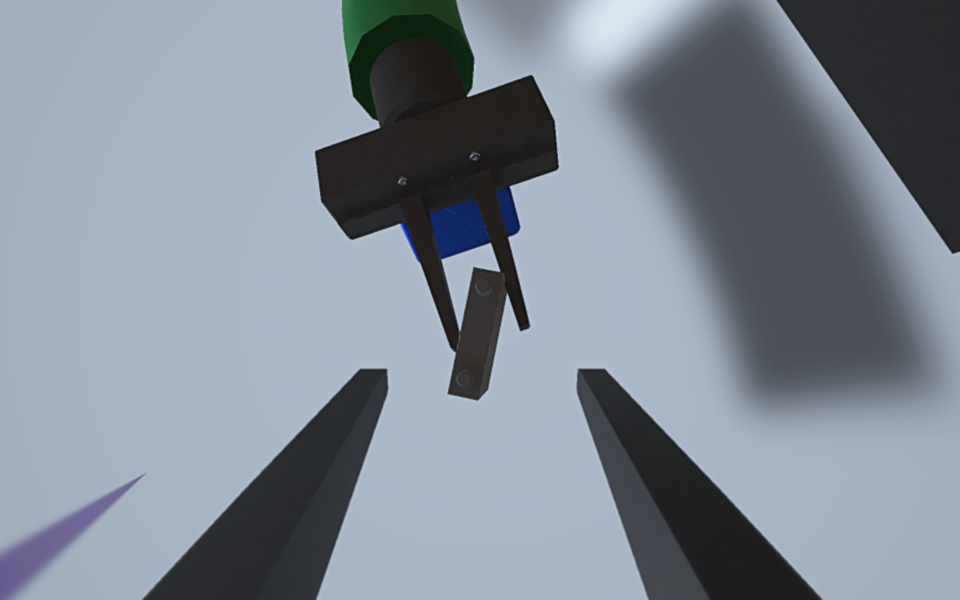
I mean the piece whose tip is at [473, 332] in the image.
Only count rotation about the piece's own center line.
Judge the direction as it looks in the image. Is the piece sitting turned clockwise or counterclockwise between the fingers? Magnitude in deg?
29° clockwise
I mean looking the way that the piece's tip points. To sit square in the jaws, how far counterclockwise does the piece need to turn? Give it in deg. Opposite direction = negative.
-29
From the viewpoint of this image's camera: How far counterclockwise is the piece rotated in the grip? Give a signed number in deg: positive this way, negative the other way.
-29
